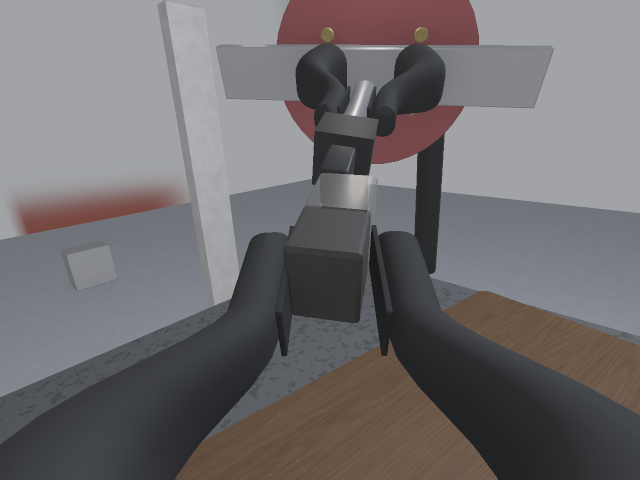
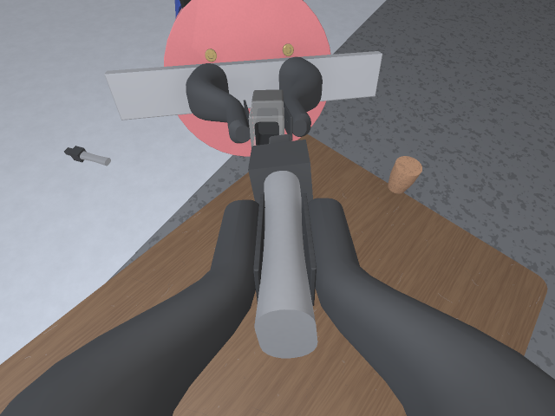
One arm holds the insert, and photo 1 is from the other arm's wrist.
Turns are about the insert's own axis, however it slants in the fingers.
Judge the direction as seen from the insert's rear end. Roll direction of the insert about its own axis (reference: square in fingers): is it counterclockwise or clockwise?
Counterclockwise
